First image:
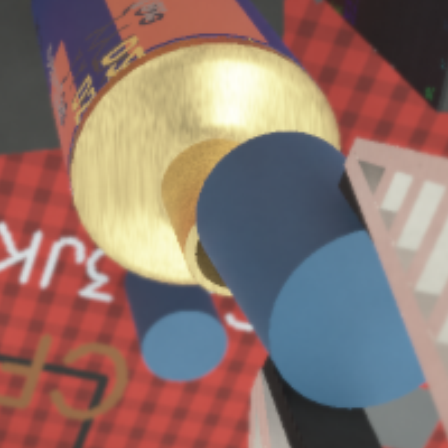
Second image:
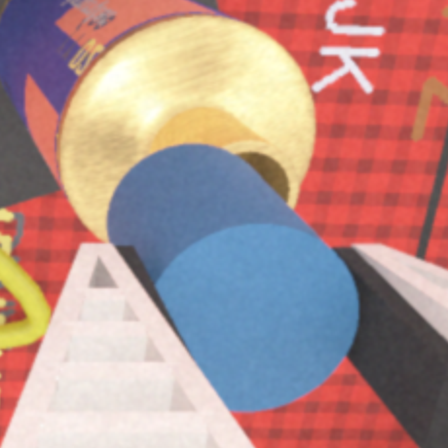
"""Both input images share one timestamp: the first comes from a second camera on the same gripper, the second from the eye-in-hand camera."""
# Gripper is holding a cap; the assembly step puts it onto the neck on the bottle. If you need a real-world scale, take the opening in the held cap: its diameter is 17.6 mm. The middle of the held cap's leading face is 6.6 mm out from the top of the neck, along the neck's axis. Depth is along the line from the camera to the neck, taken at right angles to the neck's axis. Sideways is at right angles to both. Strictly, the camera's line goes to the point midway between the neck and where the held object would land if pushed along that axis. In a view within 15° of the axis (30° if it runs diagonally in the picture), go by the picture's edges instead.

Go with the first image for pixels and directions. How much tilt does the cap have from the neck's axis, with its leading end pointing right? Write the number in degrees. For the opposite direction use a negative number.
-5
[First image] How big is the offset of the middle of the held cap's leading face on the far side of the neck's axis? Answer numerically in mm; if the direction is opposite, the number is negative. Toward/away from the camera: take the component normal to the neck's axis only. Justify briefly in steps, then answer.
The first image: leading end at (276, 207), neck at (242, 249)
The second image: leading end at (186, 219), neck at (243, 196)
Let g be the gap along the axis, d the offset away from the first image's camera, and s the offset to the right in the first image
s ≈ 6.2 mm
In the first image it looks -3.0 mm out along the axis: 0.56 g + 0.83 d - 0.03 s = -3.0
In the second image it looks 7.0 mm across the axis (down is positive): -0.99 d - 0.13 s = 7.0
Solving: g = 6.7 mm, d = -7.9 mm
Final answer: -7.9
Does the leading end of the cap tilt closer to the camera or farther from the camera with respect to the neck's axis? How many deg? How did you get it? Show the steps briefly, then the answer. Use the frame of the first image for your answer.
Leading end at (276, 207)
20 mm back along its center line: (335, 279)
If it were straight, that would be at (324, 295)
The difference has a component of 9.2 px closer to the camera
At about 7.39 px/mm, that's 9.2 / 7.39 = 1.2 mm
Its tail end leans asin(1.2 / 20) = 3° that way, so its leading end points farther from the camera
Final answer: 3 deg farther
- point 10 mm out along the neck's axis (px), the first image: (261, 289)
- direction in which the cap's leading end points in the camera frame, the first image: [-0.08, -0.38, 0.92]
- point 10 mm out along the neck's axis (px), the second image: (273, 223)
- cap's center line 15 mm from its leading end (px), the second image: (215, 264)
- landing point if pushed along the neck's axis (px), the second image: (171, 201)
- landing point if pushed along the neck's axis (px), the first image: (262, 183)
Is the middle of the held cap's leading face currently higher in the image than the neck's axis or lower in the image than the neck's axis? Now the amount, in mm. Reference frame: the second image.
0.6 mm lower
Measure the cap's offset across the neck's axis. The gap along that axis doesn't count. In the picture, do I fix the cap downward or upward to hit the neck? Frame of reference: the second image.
Fix it upward in the picture.
